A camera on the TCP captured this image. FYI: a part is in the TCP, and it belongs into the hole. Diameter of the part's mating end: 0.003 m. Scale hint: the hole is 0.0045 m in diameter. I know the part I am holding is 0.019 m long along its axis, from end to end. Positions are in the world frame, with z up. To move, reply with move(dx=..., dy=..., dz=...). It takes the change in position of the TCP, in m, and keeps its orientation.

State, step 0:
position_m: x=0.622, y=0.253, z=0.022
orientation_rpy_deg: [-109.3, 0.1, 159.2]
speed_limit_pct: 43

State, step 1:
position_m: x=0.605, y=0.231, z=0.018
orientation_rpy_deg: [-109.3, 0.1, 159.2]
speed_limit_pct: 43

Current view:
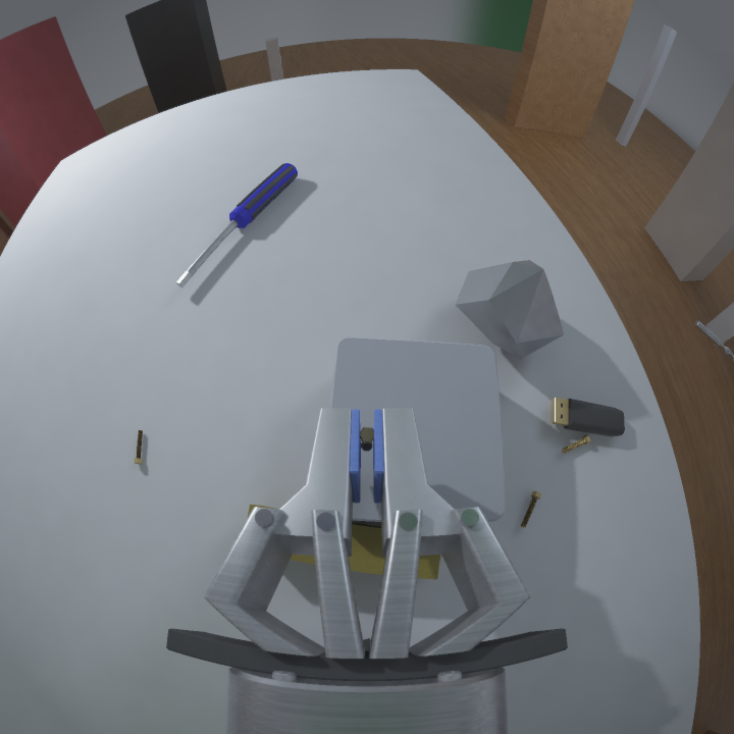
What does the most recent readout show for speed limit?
43%
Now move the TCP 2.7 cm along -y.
move(dx=0.000, dy=-0.027, dz=0.000)
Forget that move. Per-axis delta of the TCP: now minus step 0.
x=-0.017, y=-0.022, z=-0.004
